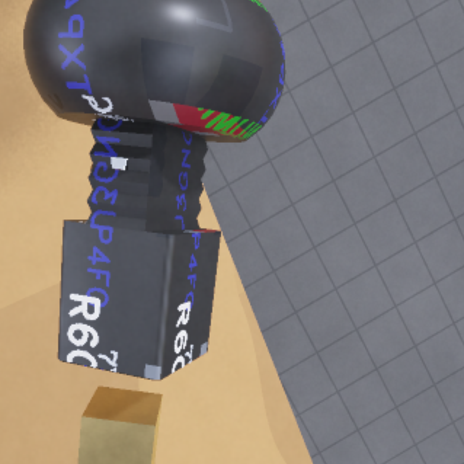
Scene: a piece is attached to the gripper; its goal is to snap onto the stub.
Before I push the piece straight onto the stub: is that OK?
Not yet. Twist the piece 19° anticlockwise, as seen from its rear end. Shift the piece 1.5 mm to the left and 3.9 mm away from the viewer. Then guide it straight on.
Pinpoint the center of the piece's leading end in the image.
(137,356)
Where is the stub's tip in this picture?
(124,404)
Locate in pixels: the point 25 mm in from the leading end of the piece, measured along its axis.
(147,223)
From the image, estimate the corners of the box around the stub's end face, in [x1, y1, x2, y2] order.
[81, 385, 162, 425]
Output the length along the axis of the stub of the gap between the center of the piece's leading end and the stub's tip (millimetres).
11.5
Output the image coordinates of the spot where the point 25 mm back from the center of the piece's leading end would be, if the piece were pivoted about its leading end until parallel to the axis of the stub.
(150,223)
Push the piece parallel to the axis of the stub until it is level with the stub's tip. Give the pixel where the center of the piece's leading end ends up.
(131,411)
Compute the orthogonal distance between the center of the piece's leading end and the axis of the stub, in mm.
4.1
